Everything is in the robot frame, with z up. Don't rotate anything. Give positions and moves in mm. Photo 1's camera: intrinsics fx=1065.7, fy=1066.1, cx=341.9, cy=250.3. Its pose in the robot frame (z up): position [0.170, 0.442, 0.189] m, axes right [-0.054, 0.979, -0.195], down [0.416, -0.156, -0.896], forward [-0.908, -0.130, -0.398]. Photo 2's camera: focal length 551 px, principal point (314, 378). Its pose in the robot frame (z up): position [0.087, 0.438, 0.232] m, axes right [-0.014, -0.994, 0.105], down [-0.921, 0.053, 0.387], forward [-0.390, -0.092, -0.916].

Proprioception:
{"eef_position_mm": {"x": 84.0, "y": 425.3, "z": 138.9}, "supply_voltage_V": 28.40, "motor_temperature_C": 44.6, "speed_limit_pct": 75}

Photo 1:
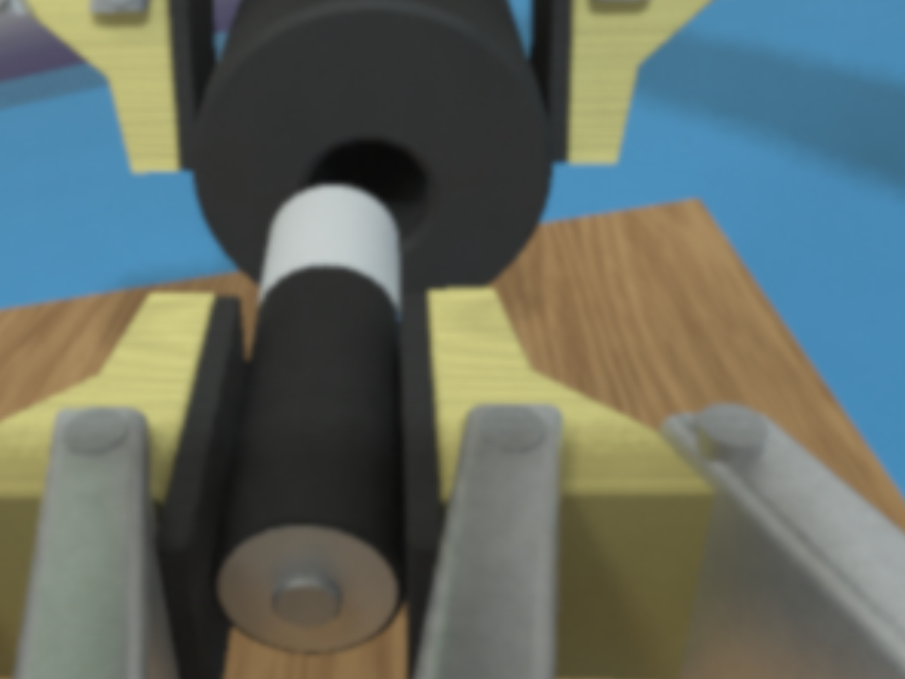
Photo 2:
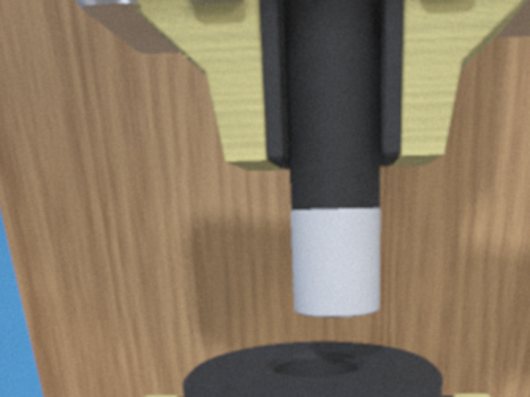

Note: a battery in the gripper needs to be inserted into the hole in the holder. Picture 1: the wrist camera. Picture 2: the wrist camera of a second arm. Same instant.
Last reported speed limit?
75%
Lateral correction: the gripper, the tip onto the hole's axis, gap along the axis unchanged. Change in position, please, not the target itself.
{"x": 0.0, "y": 3.7, "z": -0.4}
